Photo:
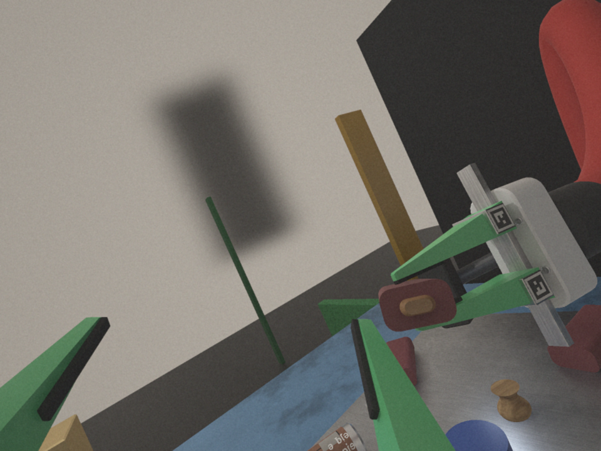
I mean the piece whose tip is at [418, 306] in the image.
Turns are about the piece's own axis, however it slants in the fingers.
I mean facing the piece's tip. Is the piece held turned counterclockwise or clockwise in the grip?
Clockwise
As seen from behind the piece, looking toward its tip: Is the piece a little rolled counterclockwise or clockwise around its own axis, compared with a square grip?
Counterclockwise
